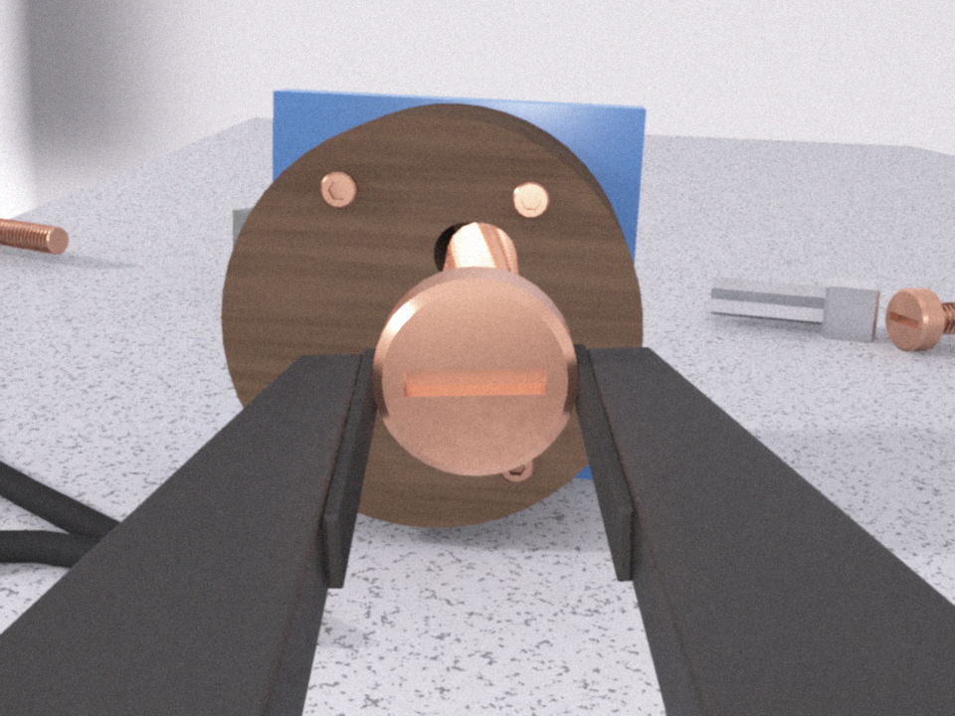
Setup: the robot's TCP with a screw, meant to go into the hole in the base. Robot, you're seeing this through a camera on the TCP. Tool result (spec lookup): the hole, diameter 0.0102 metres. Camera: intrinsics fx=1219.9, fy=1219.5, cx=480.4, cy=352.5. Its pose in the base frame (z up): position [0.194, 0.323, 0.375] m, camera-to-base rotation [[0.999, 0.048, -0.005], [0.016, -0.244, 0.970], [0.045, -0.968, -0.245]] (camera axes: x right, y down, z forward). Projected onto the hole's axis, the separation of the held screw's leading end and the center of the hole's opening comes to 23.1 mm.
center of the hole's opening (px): (465, 254)
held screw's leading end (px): (481, 257)
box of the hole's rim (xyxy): [433, 222, 497, 286]
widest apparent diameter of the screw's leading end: 68 px
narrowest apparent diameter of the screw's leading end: 67 px
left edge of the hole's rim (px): (433, 254)
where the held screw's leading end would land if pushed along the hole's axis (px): (490, 232)
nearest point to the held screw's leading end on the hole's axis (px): (453, 281)
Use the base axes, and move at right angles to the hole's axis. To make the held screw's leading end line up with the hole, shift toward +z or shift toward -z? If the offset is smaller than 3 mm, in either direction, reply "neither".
-z
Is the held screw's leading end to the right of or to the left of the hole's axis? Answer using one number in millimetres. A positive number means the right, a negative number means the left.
+3.9
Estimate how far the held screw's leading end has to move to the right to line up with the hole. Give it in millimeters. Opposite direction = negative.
-3.9
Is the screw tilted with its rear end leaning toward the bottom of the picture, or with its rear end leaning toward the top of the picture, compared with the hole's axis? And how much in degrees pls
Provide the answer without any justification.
1.1 deg down
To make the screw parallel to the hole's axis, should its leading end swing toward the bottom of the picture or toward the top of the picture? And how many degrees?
1.1 deg down
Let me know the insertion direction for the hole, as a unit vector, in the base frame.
[0.04, 1.00, 0.00]
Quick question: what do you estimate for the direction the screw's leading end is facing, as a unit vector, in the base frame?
[-0.01, 1.00, 0.02]
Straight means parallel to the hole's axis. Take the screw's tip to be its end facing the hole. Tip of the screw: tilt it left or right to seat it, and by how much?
Right by 2.9°
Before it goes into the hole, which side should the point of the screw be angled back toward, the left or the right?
It should be angled back toward the right.
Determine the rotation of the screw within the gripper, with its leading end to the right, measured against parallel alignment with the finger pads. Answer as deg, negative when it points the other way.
+1.2
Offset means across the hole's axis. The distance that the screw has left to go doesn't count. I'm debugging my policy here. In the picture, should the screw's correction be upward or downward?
Downward
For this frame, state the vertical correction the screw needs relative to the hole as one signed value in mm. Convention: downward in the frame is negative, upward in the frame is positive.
-3.5 mm
